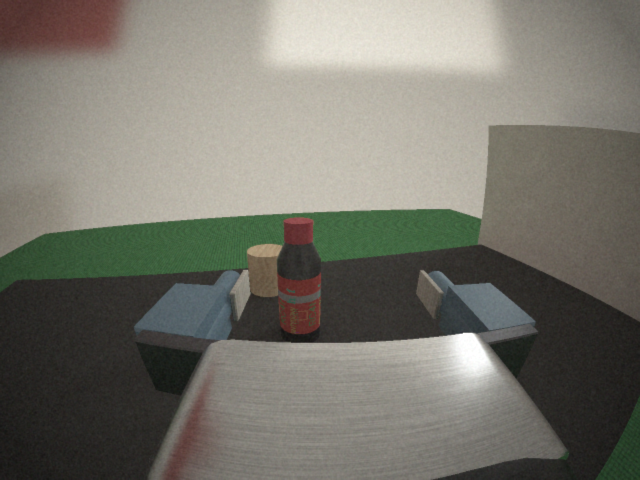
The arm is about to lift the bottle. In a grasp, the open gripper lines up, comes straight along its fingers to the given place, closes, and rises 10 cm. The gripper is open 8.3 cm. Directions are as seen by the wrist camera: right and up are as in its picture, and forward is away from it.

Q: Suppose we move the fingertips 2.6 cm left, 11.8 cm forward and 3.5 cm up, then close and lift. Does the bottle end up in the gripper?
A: No

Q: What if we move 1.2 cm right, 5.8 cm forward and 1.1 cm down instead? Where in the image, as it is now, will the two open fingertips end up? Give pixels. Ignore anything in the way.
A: (287, 284) and (404, 283)

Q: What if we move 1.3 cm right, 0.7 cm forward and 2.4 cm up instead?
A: (277, 232) and (435, 234)
